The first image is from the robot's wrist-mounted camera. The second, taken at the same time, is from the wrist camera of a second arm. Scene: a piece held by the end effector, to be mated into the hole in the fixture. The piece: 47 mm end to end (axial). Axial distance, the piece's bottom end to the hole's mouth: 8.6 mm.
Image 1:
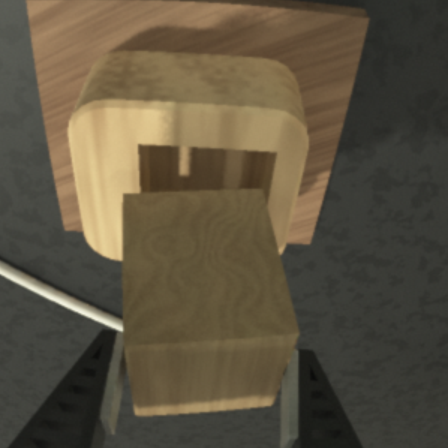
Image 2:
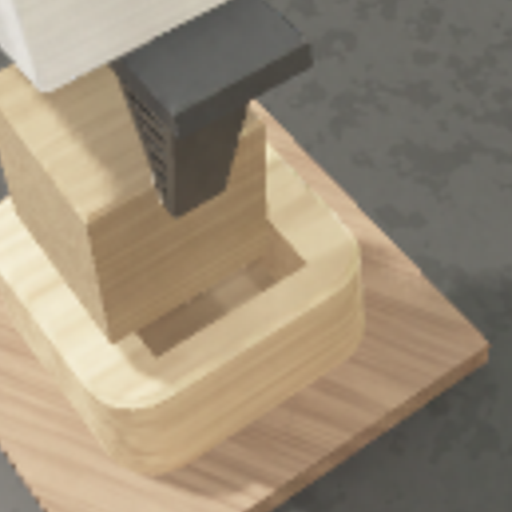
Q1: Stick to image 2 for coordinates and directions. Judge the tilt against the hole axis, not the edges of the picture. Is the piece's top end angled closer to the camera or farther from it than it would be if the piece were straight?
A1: It's angled closer to the camera.
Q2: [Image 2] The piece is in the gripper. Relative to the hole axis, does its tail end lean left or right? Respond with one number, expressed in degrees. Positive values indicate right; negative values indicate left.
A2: 3
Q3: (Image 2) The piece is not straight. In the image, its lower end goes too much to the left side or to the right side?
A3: left
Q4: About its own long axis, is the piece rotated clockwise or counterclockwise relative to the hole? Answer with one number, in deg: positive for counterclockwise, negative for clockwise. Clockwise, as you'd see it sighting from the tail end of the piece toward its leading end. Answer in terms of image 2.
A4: 0
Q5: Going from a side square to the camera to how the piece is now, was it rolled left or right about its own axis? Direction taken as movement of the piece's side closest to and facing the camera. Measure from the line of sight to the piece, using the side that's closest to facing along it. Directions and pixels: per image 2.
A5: Right
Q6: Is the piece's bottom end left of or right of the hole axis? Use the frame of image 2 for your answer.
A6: Left
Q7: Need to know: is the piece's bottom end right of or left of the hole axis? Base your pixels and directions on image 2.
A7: Left
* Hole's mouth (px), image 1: (204, 198)
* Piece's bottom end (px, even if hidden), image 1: (191, 235)
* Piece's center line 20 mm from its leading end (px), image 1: (197, 291)
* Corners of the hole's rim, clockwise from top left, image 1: (137, 144), (277, 152), (260, 243), (142, 237)
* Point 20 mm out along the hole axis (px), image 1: (201, 250)
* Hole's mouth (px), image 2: (185, 252)
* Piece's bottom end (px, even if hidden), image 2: (142, 235)
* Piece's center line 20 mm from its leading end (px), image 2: (134, 182)
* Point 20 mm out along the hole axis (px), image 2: (172, 193)
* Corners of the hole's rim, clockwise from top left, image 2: (63, 241), (211, 157), (308, 264), (155, 358)
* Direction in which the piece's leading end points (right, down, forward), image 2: [-0.10, 0.56, 0.82]
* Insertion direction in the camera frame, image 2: [-0.01, 0.64, 0.77]
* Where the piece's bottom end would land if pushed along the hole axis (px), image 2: (148, 260)
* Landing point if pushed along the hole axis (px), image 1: (192, 214)
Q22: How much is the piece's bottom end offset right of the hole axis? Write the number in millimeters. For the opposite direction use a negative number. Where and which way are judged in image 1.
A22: -3
